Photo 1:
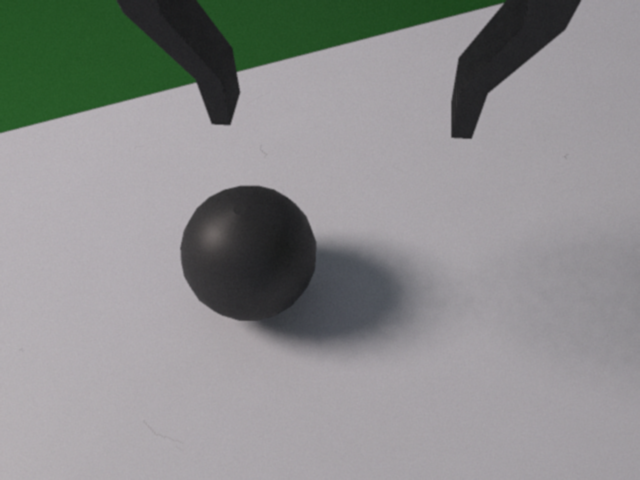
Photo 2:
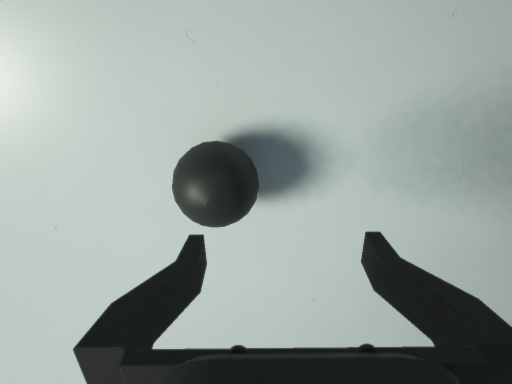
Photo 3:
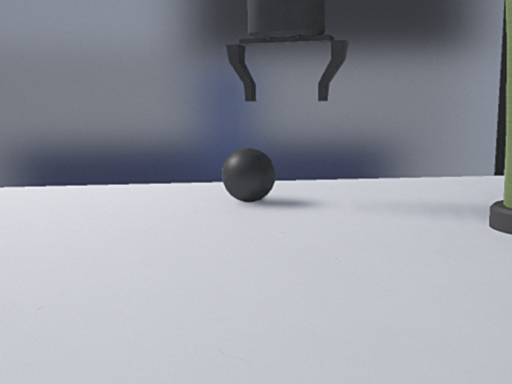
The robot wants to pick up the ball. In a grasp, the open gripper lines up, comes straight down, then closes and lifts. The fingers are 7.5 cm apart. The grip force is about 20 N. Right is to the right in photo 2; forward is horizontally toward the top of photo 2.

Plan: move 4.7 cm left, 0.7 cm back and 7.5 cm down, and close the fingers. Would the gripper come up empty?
No
